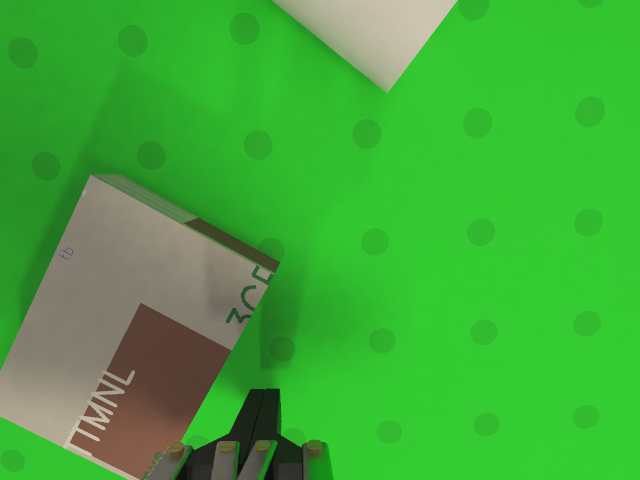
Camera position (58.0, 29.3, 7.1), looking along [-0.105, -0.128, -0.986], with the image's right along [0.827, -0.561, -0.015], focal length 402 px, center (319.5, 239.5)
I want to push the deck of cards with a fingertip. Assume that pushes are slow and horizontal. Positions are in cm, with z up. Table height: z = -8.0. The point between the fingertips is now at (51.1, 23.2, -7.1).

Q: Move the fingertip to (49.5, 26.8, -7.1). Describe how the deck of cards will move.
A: It slides along with almost no turn.
